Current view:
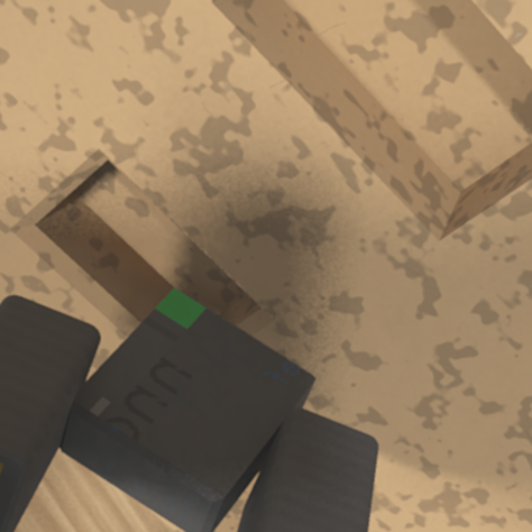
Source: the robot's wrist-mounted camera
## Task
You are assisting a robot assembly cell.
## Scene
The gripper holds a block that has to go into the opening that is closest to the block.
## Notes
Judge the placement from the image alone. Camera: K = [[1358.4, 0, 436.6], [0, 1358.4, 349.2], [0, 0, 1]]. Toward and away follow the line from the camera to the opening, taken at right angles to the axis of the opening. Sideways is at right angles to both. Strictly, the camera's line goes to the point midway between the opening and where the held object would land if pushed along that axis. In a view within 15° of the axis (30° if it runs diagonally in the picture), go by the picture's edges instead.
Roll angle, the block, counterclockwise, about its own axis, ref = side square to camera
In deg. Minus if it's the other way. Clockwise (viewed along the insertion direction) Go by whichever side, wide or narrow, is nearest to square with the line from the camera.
+12.0
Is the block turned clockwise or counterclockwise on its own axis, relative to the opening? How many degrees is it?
counterclockwise, 24.1 deg
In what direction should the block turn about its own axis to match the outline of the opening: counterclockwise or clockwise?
clockwise
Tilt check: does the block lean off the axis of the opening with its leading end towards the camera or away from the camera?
towards
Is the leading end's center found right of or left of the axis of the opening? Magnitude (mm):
right, 14.4 mm
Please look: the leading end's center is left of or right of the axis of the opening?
right
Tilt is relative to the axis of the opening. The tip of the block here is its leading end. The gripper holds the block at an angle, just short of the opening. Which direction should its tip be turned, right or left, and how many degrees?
Left, 7.4 degrees
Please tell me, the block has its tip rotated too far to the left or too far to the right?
Too far to the right.
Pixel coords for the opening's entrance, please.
[142, 274]
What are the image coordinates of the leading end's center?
[239, 353]
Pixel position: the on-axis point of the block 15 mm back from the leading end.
[166, 440]
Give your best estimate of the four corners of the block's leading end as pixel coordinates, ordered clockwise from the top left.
[182, 291], [312, 374], [294, 413], [169, 333]
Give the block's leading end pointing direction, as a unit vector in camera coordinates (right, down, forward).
[0.43, -0.62, 0.66]
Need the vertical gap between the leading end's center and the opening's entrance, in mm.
8.5 mm
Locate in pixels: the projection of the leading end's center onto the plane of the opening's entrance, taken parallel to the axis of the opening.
[264, 310]
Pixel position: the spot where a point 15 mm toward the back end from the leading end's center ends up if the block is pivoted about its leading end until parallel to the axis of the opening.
[189, 438]
